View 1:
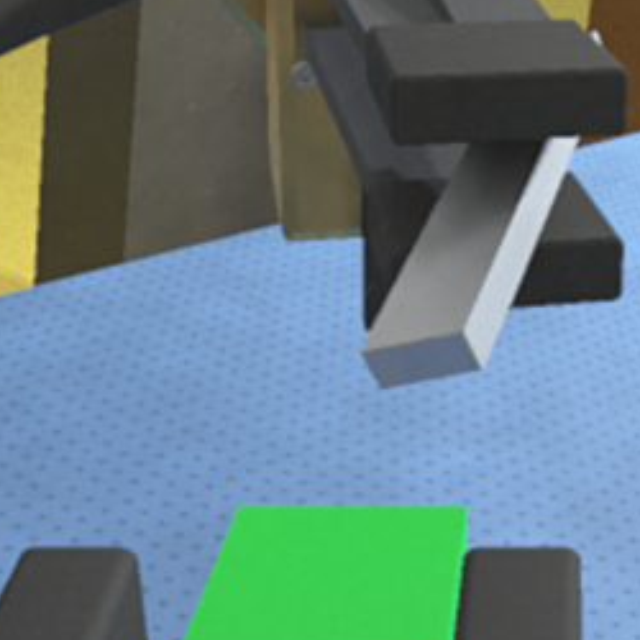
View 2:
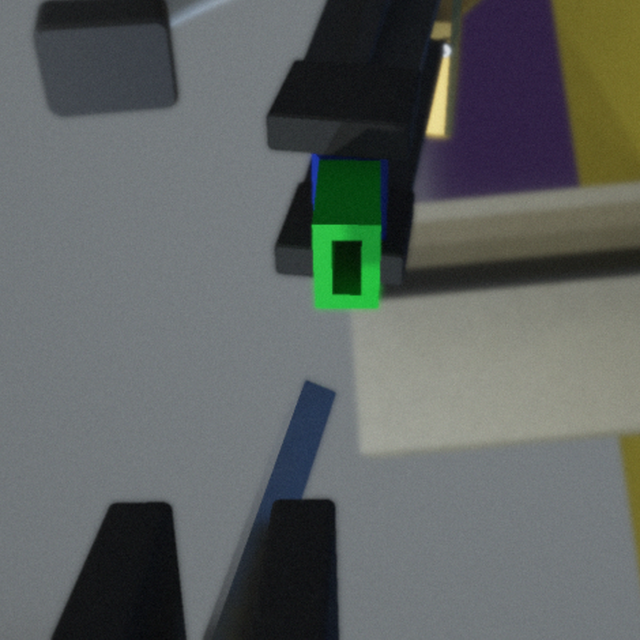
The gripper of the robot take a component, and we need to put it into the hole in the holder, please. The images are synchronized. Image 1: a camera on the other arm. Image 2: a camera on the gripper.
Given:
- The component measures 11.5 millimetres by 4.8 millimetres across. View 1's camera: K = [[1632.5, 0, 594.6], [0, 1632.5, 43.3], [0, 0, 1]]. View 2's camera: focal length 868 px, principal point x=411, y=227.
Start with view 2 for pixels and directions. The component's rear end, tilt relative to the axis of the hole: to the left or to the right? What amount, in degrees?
Left, 13°
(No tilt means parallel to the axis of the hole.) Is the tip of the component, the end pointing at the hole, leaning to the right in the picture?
Yes
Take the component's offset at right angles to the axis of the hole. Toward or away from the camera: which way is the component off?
Away from the camera
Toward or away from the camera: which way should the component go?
Toward the camera
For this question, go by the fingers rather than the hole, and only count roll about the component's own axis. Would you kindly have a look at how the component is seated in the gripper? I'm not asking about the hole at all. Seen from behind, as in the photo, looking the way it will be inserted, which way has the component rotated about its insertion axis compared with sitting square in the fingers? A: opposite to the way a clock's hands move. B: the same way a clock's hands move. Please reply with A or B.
B
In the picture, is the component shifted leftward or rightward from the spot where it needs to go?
It's shifted leftward.
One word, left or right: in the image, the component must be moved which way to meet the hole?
right
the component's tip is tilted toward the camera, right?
yes
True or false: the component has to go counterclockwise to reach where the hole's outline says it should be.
True.
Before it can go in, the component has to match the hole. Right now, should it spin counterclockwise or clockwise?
counterclockwise
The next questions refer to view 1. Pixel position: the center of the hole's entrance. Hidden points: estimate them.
x=355, y=570
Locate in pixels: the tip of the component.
x=420, y=362
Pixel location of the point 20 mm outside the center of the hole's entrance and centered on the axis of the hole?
x=386, y=449
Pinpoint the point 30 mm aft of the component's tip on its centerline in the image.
x=498, y=195
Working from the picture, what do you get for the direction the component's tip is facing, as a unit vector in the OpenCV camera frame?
[-0.20, 0.46, -0.87]
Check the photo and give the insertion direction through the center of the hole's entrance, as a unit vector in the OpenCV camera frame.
[0.00, 0.24, -0.97]
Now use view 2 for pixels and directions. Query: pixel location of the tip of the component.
x=310, y=402
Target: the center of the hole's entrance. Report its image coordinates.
x=346, y=268
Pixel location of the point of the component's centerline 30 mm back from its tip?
x=238, y=610
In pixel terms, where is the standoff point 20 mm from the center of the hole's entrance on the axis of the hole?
x=343, y=348
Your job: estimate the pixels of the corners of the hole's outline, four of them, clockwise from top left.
x=331, y=240, x=361, y=240, x=361, y=295, x=332, y=294
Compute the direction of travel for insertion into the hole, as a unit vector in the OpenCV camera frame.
[-0.03, -0.57, 0.82]
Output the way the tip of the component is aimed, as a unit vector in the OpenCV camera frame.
[0.21, -0.70, 0.68]
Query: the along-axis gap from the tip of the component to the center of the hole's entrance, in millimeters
29.2 mm
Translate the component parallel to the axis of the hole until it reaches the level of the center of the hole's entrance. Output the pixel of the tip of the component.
x=320, y=278
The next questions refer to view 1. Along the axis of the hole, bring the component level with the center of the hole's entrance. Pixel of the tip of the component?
x=382, y=519
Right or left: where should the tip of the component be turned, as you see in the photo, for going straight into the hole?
right
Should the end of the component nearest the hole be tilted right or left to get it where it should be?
right
